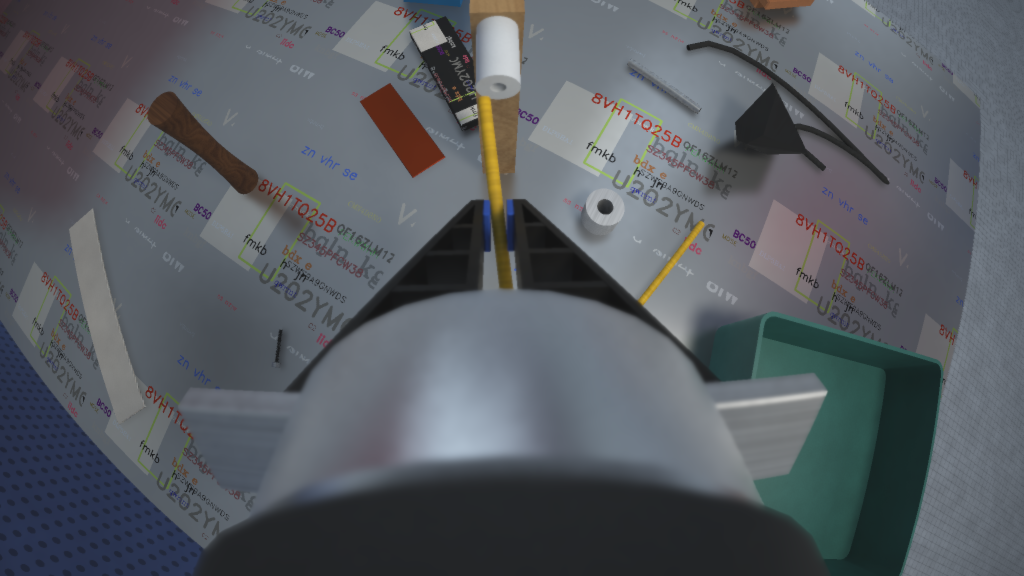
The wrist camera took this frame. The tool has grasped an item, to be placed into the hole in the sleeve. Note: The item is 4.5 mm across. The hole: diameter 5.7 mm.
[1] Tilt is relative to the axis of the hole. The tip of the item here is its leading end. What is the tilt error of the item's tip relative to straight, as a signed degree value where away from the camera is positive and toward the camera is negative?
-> -6°
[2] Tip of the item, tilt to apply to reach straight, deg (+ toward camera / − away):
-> -6°
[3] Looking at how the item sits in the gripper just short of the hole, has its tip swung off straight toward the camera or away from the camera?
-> Its tip has swung 6° toward the camera.
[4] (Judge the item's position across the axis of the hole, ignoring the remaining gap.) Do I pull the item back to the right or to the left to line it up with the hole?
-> right
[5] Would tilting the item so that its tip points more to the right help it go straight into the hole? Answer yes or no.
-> yes
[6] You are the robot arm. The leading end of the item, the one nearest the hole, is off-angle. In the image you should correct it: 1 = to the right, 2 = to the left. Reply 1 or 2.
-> 1
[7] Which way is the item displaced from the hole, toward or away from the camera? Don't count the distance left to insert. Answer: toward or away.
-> away
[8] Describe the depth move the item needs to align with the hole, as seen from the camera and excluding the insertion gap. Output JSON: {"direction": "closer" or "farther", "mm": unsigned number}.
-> {"direction": "closer", "mm": 1.9}
